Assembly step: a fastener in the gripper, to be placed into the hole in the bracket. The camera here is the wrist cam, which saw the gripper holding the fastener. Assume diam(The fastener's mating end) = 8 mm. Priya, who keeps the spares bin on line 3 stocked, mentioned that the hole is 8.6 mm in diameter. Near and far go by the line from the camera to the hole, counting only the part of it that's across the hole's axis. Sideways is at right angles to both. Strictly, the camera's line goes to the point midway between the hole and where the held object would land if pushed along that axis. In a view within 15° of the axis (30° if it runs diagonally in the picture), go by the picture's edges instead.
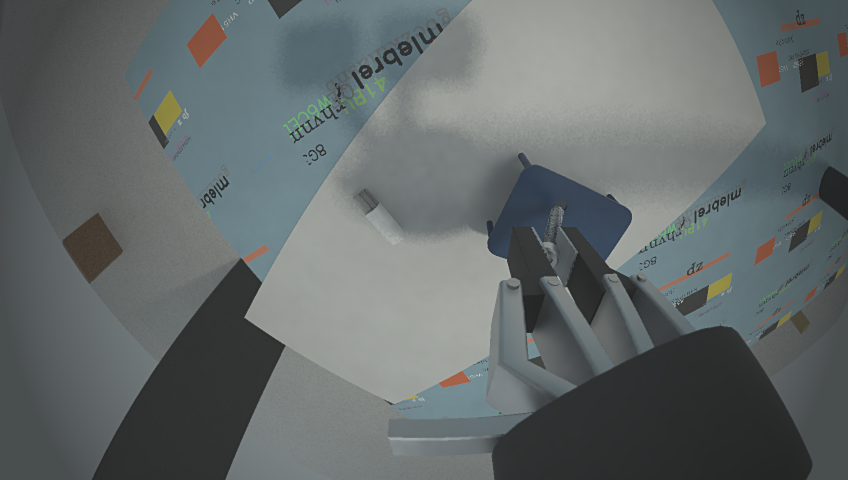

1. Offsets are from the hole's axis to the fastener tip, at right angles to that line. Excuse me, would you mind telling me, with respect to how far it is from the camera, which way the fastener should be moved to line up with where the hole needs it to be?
Farther from the camera

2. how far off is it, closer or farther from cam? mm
closer, 4.1 mm

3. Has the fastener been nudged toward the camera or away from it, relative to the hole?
Toward it

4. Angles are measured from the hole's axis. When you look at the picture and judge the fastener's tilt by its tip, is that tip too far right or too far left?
The tip is too far right.

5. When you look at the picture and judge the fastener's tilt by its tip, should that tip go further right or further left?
The tip should go further left.

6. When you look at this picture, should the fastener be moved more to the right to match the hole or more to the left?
right

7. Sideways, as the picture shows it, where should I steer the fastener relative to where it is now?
Further right
